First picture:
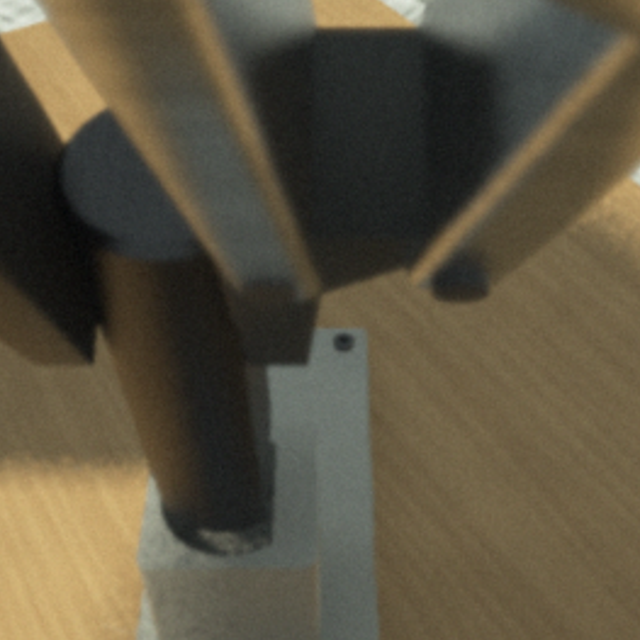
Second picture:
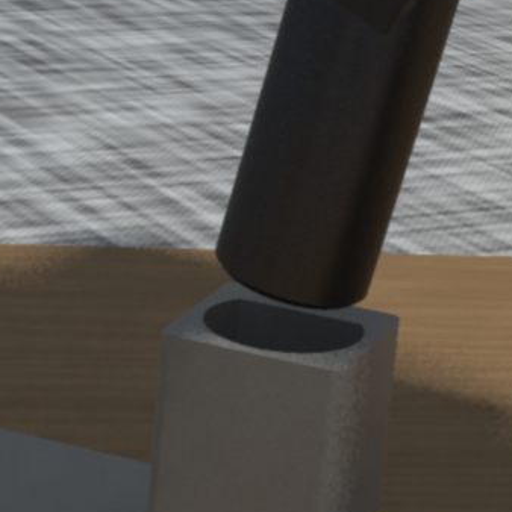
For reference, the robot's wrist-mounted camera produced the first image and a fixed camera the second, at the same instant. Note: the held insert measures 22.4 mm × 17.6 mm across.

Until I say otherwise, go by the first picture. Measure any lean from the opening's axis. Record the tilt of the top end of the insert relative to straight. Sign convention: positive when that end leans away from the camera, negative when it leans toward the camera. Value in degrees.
-11°
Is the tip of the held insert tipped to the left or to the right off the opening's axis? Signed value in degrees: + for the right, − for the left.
+2
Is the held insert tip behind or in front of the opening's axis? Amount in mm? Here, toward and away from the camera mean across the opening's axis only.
in front, 0.2 mm
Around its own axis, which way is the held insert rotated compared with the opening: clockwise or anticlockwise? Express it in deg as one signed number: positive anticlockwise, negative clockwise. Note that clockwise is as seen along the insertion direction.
-1
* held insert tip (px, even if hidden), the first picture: (228, 466)
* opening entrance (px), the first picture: (232, 491)
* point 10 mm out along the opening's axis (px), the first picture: (227, 453)
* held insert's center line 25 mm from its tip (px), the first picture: (211, 385)
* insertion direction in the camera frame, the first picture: [0.00, 0.73, 0.69]
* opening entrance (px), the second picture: (283, 324)
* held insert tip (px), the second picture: (289, 277)
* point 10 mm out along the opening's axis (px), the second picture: (290, 257)
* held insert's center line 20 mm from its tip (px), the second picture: (328, 148)
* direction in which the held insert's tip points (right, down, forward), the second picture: [-0.28, 0.91, 0.31]
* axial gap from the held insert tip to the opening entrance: 7.1 mm
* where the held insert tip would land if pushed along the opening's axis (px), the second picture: (284, 324)
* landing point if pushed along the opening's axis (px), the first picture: (231, 492)
